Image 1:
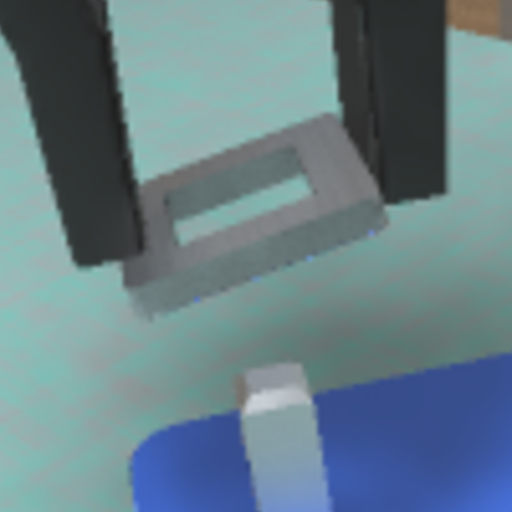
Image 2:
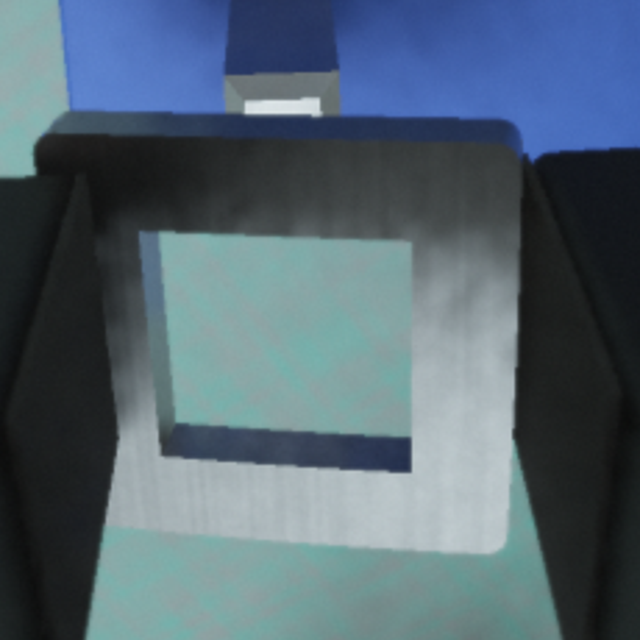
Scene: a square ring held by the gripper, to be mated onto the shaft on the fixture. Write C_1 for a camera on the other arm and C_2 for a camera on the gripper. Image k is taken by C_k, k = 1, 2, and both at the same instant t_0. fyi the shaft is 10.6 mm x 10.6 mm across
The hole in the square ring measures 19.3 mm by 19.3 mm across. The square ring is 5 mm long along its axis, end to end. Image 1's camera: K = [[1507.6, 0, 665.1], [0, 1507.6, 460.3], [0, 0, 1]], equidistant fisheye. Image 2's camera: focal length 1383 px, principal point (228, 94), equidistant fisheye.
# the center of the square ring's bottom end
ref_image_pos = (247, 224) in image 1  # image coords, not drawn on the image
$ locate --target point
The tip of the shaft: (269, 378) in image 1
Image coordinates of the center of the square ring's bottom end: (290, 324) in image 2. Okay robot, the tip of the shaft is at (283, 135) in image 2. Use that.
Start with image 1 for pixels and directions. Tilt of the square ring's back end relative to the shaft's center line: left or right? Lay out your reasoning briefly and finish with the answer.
Leading end at (247, 224)
10 mm back along its center line: (223, 159)
If it were straight, that would be at (237, 157)
The difference has a component of 13.8 px left
At about 7.57 px/mm, that's 13.8 / 7.57 = 1.8 mm
Its back end leans asin(1.8 / 10) = 10° that way, so its leading end points right
=> Left

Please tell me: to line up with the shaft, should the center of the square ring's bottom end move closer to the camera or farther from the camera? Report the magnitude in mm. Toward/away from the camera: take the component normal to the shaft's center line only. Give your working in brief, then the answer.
Image 1: leading end at (247, 224), shaft at (269, 378)
Image 2: leading end at (290, 324), shaft at (283, 135)
Let g be the gap along the axis, d the offset away from image 1's camera, and s the offset to the right in image 1
s ≈ 0.4 mm
In image 1 it looks 20.8 mm out along the axis: 0.86 g + 0.52 d = 20.8
In image 2 it looks 14.3 mm out along the axis: 0.4 g - 0.92 d + 0.04 s = 14.3
Solving: g = 26.6 mm, d = -4.0 mm
=> 4.0 mm farther
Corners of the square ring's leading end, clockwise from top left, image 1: (123, 223), (342, 139), (392, 227), (138, 325)
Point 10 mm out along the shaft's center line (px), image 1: (259, 318)
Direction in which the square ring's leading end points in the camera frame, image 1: [0.19, 0.78, 0.60]
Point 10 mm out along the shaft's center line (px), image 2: (284, 182)
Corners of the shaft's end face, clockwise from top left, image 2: (244, 101), (320, 98), (322, 167), (247, 170)
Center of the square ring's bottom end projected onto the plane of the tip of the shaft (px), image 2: (287, 173)
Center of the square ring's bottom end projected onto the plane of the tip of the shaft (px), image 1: (275, 391)
